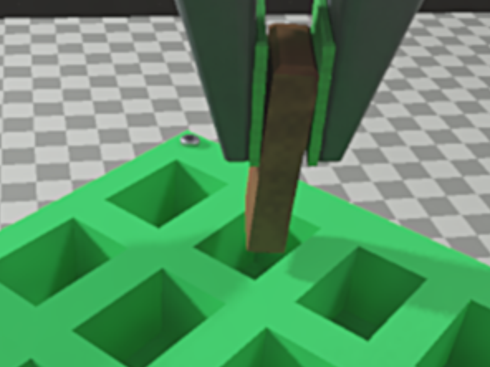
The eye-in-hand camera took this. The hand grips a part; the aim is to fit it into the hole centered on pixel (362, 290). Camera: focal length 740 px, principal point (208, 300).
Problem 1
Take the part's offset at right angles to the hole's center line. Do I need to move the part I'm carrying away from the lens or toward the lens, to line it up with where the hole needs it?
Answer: I need to move it toward the lens.

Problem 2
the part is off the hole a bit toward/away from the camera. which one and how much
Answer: away, 7.7 mm

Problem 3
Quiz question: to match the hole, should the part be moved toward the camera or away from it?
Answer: Toward it

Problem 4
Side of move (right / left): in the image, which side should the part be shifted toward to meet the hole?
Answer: Right

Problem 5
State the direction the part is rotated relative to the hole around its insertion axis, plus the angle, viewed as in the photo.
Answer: counterclockwise, 39°

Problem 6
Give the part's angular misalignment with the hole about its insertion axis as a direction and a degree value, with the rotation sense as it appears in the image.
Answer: anticlockwise 39 deg

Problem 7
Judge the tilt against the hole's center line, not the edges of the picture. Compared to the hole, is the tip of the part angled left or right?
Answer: Left.

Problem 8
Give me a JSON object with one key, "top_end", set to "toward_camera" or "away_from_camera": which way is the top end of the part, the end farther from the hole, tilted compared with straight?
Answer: {"top_end": "toward_camera"}

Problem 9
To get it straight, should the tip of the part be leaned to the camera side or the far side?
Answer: Lean it 7° to the camera side.

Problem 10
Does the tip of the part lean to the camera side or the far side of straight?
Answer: It leans to the far side, by 7°.
